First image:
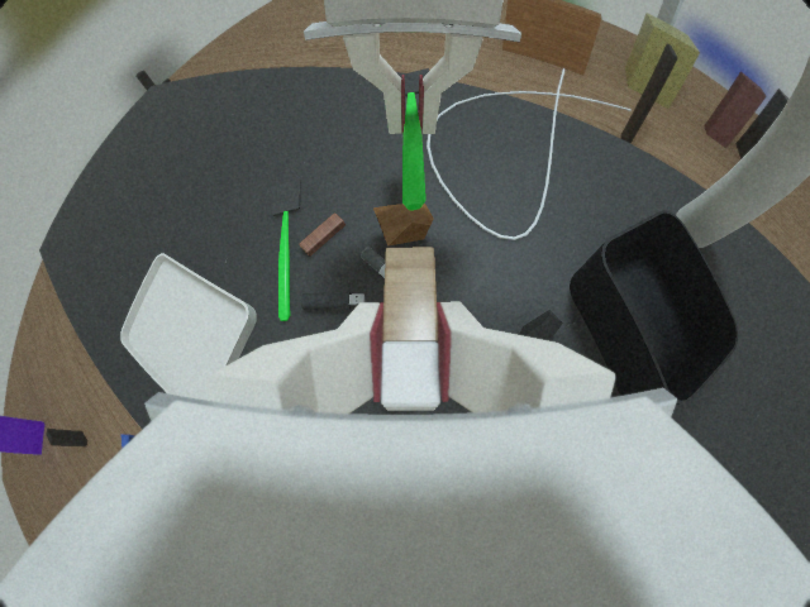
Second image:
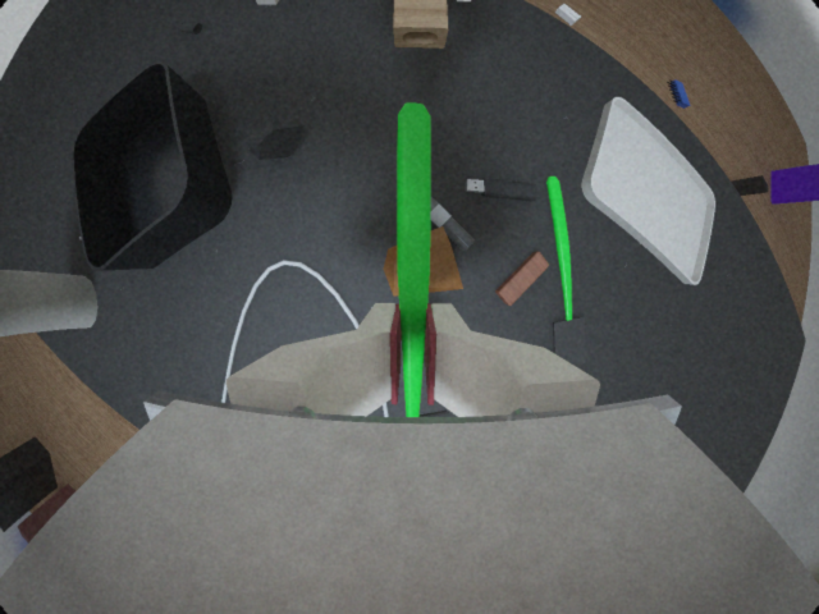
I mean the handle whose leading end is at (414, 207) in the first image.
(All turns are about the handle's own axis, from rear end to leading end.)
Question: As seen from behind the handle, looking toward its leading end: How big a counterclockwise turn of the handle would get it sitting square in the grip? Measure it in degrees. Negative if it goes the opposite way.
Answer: +17
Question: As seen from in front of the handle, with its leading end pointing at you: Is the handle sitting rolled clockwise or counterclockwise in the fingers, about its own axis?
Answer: Counterclockwise
